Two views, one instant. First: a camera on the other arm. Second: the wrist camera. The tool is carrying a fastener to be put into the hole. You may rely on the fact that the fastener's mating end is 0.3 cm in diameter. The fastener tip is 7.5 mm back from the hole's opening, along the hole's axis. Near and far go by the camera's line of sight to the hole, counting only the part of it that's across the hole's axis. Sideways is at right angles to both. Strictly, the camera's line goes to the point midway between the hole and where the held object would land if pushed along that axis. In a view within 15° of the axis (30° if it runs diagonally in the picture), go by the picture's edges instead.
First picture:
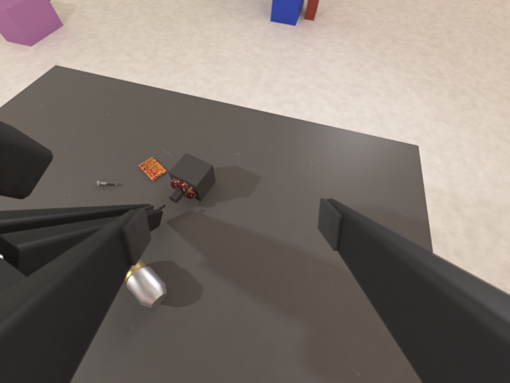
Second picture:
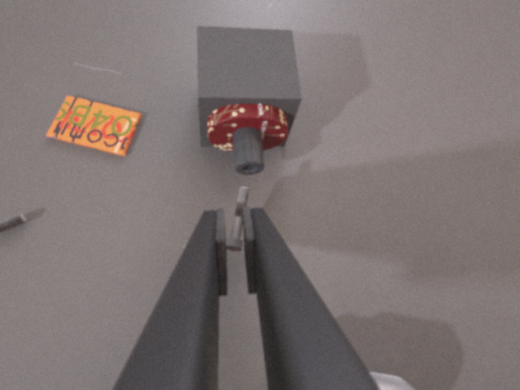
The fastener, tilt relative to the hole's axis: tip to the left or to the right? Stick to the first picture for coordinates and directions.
right
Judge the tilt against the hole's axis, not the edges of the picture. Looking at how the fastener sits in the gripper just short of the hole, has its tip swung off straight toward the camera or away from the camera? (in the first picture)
Its tip has swung 8° toward the camera.
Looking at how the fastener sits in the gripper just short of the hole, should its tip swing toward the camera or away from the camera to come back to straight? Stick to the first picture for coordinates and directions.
Its tip should swing 8° away from the camera.
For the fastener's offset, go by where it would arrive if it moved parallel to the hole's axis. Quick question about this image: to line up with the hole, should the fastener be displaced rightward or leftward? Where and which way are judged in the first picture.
It should be displaced rightward.
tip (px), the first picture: (165, 204)
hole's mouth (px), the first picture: (172, 200)
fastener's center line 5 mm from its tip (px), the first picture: (161, 207)
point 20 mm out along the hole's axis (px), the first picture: (158, 217)
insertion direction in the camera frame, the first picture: [0.47, -0.75, 0.47]
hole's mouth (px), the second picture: (249, 169)
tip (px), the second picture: (244, 188)
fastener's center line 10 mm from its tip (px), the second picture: (238, 219)
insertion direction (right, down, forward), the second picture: [-0.07, -0.92, 0.38]
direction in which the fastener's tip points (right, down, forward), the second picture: [0.16, -0.91, 0.39]
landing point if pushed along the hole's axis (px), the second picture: (243, 166)
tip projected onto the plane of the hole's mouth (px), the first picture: (170, 198)
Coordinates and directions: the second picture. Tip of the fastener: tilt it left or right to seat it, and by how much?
Left by 14°
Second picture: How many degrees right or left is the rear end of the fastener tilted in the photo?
14° left.
